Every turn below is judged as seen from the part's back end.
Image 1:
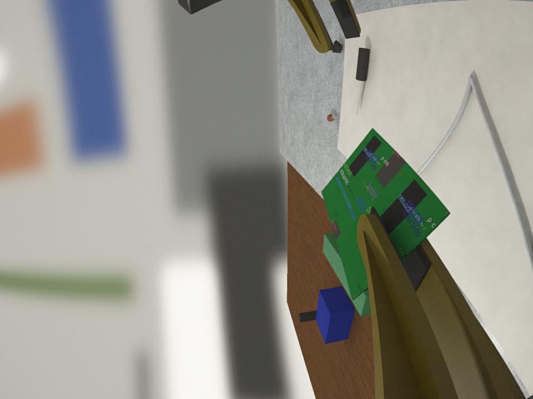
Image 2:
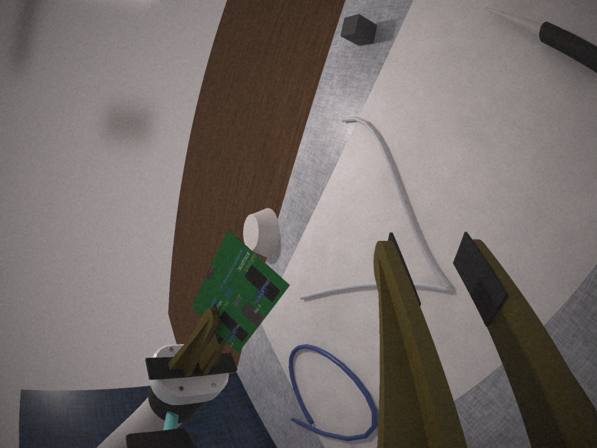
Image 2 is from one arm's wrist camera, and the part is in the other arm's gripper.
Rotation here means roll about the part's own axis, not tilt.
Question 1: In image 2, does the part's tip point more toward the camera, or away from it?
Toward
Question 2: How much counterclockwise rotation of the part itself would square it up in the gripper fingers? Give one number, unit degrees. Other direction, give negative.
31
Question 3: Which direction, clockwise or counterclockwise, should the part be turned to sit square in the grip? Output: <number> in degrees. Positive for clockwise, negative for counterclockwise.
-31
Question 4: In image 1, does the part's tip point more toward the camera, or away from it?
Away
